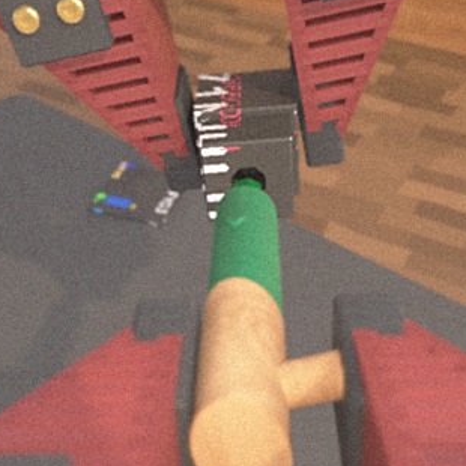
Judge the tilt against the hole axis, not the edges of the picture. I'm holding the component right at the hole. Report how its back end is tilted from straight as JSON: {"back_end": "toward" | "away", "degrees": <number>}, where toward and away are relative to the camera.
{"back_end": "toward", "degrees": 7.0}

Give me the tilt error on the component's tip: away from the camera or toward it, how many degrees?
Away from the camera, 7.0°

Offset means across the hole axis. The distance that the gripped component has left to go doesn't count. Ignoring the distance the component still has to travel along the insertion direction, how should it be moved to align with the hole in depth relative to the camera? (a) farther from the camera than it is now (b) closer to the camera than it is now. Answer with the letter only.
a

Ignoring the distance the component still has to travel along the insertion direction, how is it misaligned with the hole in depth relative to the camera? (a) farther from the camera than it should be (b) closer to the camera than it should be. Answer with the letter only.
b

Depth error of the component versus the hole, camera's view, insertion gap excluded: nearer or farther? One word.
nearer
